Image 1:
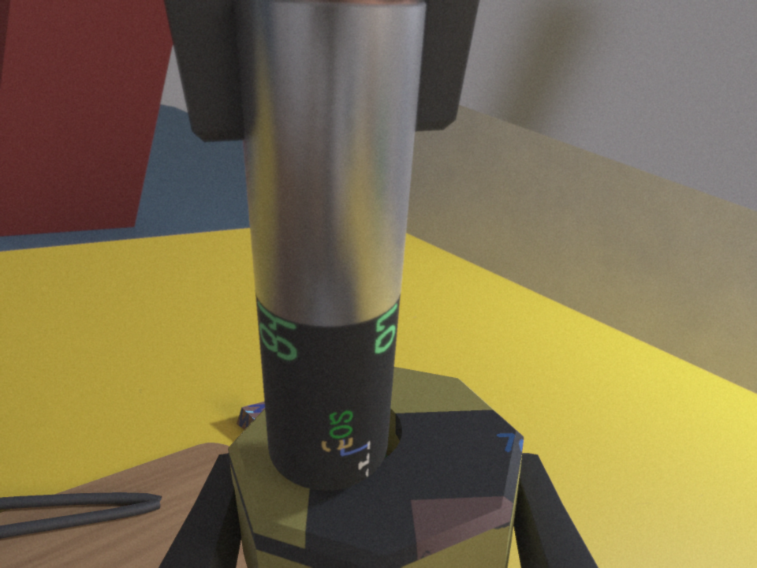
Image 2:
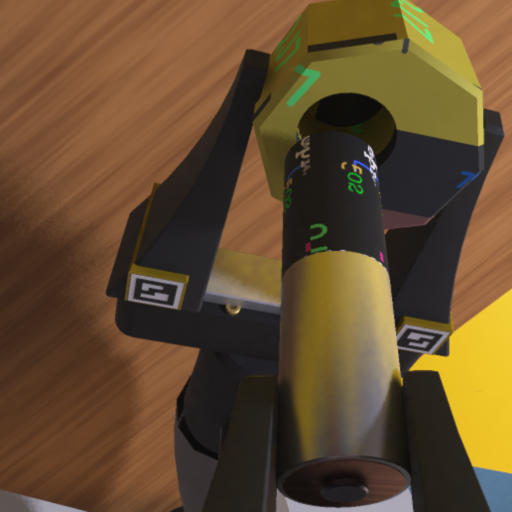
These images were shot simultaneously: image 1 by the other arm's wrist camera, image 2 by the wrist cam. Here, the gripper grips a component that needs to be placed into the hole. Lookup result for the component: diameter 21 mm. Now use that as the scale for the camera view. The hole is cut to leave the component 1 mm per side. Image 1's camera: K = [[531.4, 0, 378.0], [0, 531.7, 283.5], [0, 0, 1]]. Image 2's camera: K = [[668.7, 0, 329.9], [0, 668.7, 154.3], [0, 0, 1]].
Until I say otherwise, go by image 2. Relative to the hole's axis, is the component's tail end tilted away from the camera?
yes
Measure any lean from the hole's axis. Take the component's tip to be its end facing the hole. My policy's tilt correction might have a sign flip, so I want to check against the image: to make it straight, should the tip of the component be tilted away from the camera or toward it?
The tip should be tilted away from the camera.
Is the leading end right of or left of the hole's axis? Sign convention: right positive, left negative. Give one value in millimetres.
-4.0
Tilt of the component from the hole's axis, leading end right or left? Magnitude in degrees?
left, 0.4°
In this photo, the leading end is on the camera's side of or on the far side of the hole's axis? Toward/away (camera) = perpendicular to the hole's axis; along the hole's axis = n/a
far side
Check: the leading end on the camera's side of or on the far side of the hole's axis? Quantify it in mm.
far side, 5.6 mm
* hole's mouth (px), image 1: [342, 429]
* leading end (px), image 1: [328, 441]
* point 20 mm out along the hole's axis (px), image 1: [338, 336]
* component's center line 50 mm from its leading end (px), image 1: [329, 170]
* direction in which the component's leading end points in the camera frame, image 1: [-0.05, 0.85, 0.52]
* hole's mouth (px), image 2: [346, 136]
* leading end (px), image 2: [330, 164]
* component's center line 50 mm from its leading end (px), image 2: [339, 365]
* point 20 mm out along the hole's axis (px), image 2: [350, 190]
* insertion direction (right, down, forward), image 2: [-0.02, -0.57, 0.82]
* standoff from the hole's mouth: 2.6 mm
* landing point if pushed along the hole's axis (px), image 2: [330, 157]
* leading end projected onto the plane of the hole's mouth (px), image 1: [329, 453]
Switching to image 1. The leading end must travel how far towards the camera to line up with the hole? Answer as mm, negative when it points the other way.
-6.4
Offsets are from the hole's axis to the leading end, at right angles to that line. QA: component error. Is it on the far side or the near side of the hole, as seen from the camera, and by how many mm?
Near side, 6.4 mm
